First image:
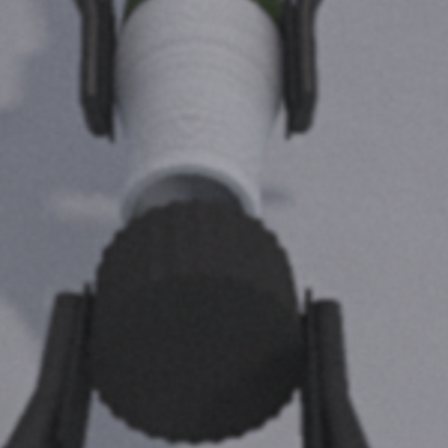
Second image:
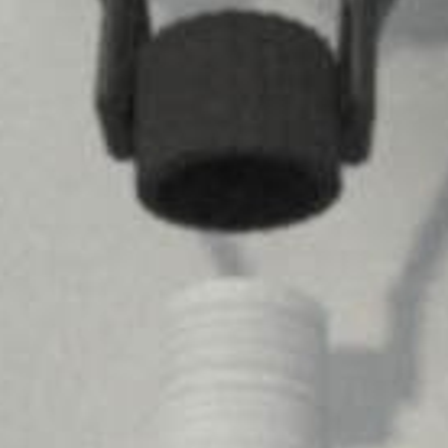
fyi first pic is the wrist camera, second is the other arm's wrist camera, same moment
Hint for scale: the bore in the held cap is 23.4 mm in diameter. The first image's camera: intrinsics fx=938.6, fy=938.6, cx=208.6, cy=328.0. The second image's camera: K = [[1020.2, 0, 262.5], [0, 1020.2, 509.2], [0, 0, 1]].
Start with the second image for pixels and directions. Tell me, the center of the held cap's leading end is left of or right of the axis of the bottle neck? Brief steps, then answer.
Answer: Leading end at (239, 194), bottle neck at (246, 317)
Gap along the axis ≈ 17.9 mm
Pushed straight on, it lands at (233, 309)
Its miss has a component of 12.8 px left
Scale that way ≈ 7.3 px/mm
Offset = 12.8 / 7.3 = 1.8 mm
Answer: Left
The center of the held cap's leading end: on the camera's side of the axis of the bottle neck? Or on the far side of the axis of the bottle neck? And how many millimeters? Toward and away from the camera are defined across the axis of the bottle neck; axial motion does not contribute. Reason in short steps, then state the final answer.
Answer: The second image: leading end at (239, 194), bottle neck at (246, 317)
The first image: leading end at (194, 286), bottle neck at (189, 219)
Let g be the gap along the axis, d the offset away from the second image's camera, and s the offset to the right in the second image
s ≈ -1.8 mm
In the second image it looks 16.9 mm out along the axis: 0.89 g - 0.45 d = 16.9
In the first image it looks 9.7 mm out along the axis: 0.64 g + 0.76 d + 0.1 s = 9.7
Solving: g = 17.9 mm, d = -2.1 mm
Answer: Camera's side, 2.1 mm
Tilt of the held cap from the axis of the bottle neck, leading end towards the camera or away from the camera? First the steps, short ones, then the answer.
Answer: Leading end at (239, 194)
10 mm back along its center line: (237, 127)
If it were straight, that would be at (242, 133)
The difference has a component of 7.3 px towards the camera
At about 4.44 px/mm, that's 7.3 / 4.44 = 1.6 mm
Its back end leans asin(1.6 / 10) = 9° that way, so its leading end points away from the camera
Answer: Away
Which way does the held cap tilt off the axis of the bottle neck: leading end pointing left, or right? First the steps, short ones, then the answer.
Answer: Leading end at (239, 194)
10 mm back along its center line: (237, 127)
If it were straight, that would be at (242, 133)
The difference has a component of 5.4 px left
At about 7.0 px/mm, that's 5.4 / 7.0 = 0.8 mm
Its back end leans asin(0.8 / 10) = 5° that way, so its leading end points right
Answer: Right
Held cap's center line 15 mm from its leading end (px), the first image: (197, 348)
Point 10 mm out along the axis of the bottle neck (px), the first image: (186, 260)
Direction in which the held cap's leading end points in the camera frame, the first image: [-0.04, -0.59, 0.80]
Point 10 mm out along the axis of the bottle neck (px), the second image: (249, 252)
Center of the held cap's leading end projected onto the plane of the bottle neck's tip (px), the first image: (199, 209)
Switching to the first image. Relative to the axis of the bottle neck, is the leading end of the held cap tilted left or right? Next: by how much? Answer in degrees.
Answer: Left, 3 deg
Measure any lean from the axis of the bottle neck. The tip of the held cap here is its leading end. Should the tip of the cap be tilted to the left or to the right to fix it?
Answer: The tip should be tilted to the right.
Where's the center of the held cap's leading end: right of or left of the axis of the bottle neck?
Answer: Right
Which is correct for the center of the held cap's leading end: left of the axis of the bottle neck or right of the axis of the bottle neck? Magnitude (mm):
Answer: Right, 1.5 mm
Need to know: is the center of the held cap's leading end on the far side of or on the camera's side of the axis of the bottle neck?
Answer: Camera's side
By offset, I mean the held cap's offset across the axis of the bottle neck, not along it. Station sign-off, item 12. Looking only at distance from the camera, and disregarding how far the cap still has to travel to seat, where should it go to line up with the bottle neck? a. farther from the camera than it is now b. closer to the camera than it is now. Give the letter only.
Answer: a
